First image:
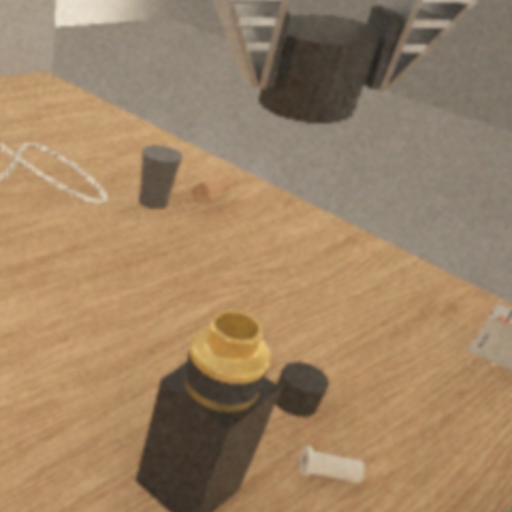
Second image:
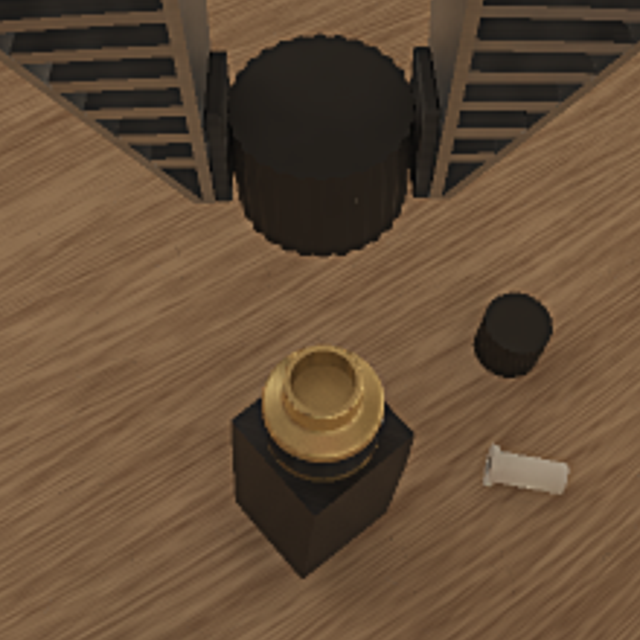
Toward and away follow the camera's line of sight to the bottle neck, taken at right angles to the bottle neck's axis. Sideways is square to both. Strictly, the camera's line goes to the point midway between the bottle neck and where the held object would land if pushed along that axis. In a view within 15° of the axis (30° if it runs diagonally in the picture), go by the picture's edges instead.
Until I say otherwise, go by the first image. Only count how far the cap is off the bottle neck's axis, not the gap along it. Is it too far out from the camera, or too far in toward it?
Too far in toward the camera, 5.4 mm.
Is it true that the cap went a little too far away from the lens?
No
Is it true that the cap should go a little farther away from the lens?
Yes
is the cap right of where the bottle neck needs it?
yes
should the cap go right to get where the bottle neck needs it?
no
